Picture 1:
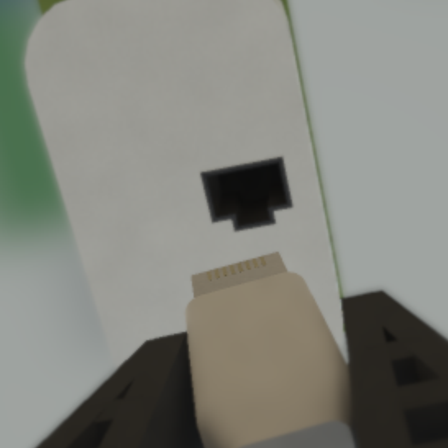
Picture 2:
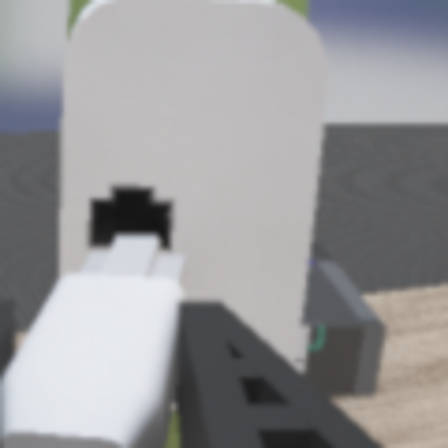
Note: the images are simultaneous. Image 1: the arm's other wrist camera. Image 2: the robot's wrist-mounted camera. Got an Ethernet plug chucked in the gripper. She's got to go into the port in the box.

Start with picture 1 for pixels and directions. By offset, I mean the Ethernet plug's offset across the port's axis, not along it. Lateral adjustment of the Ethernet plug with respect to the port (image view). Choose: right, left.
Left
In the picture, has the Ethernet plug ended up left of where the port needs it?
No
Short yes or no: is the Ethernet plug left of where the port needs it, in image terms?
No
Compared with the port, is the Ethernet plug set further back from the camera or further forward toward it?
Further back
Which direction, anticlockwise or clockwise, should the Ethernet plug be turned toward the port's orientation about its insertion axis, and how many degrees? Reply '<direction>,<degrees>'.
clockwise,2.1
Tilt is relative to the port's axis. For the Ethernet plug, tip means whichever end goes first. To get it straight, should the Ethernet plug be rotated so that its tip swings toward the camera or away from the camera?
Toward the camera
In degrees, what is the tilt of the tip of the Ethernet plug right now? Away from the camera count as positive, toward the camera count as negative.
+2.7°
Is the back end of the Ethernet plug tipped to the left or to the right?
right
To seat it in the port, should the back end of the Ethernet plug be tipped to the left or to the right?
left
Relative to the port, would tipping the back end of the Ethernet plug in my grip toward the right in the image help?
No
